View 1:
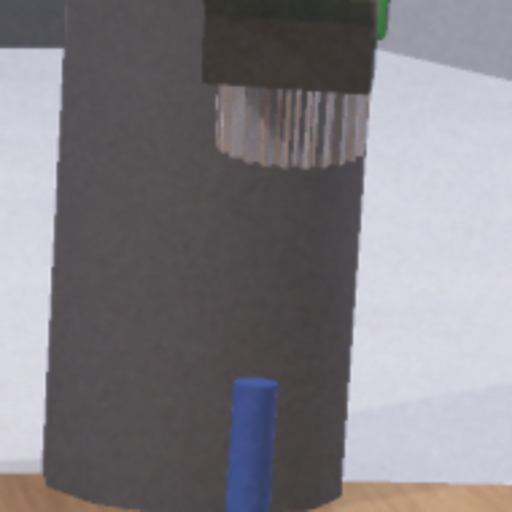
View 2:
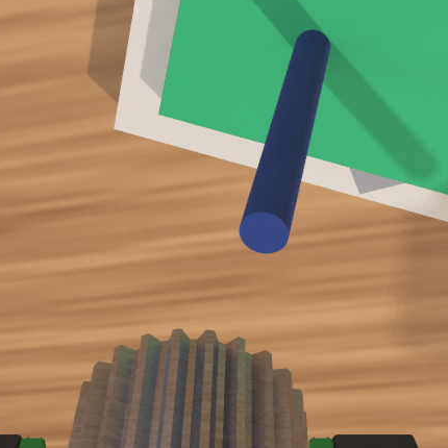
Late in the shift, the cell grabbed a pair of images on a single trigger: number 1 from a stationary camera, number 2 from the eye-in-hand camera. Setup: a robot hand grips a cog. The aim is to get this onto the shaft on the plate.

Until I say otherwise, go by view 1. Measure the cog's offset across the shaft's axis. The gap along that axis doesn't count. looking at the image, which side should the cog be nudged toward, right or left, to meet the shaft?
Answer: left
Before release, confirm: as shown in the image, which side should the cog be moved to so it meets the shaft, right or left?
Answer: Left
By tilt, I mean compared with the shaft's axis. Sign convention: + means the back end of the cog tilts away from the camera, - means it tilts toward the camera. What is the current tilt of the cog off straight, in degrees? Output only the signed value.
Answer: -9
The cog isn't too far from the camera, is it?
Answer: Yes, it is.
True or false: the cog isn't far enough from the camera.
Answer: False
